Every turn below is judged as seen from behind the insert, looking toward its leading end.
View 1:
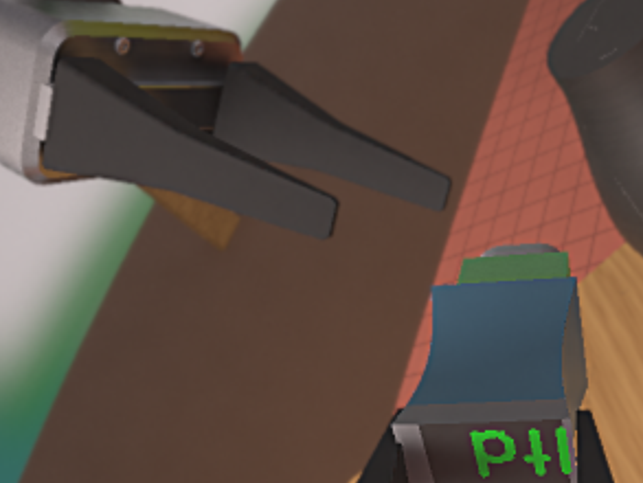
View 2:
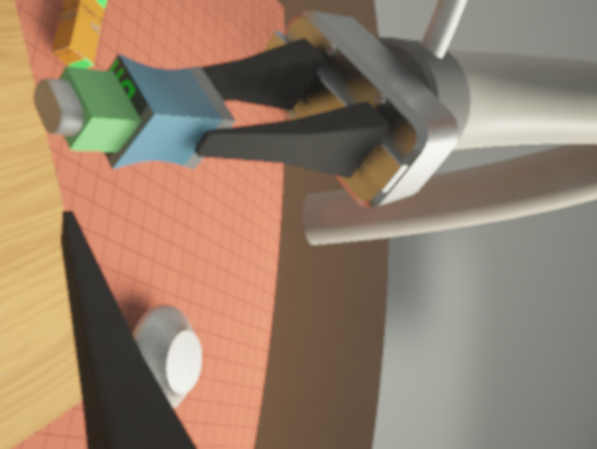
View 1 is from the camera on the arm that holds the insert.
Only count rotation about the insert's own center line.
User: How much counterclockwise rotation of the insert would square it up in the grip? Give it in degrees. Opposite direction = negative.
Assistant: -5.1
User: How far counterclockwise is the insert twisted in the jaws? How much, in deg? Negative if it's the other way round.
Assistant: +5.1
